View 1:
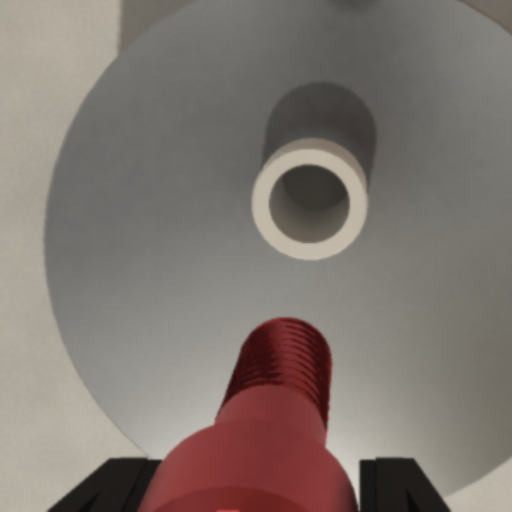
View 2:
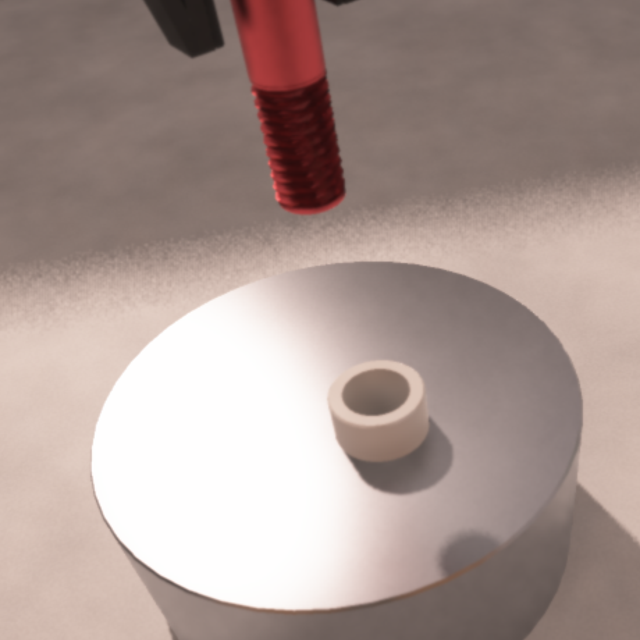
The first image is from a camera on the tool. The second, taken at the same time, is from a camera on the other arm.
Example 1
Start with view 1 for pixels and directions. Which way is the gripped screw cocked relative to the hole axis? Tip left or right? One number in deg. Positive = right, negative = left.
0
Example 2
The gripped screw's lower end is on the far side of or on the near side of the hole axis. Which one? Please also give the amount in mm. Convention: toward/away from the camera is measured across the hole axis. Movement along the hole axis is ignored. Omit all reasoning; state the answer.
far side, 11.9 mm
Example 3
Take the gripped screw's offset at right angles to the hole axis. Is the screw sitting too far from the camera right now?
Yes
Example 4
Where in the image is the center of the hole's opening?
[309, 204]
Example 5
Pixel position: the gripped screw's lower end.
[286, 359]
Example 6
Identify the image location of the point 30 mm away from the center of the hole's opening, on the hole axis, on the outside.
[295, 254]
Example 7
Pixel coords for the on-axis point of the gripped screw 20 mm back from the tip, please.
[269, 436]
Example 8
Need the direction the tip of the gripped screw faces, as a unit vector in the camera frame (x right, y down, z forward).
[0.00, -0.18, 0.98]
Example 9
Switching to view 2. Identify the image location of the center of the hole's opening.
[375, 391]
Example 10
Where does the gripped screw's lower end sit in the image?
[312, 197]
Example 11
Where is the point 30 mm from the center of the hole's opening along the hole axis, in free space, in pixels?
[353, 258]
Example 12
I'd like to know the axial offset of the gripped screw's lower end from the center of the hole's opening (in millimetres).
35.7 mm
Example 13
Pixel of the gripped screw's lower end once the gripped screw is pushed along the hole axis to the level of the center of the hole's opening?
[345, 359]
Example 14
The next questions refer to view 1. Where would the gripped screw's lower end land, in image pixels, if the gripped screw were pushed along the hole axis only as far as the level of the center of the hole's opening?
[304, 274]
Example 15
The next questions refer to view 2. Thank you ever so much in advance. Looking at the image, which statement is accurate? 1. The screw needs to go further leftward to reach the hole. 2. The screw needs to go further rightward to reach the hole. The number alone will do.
2
